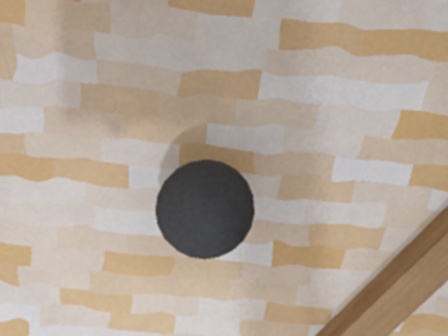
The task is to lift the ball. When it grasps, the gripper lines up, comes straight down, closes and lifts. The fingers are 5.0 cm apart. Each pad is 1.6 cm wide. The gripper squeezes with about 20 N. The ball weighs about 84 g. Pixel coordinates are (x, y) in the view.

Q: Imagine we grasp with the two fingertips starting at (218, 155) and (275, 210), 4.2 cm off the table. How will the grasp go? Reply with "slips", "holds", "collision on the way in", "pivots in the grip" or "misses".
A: collision on the way in
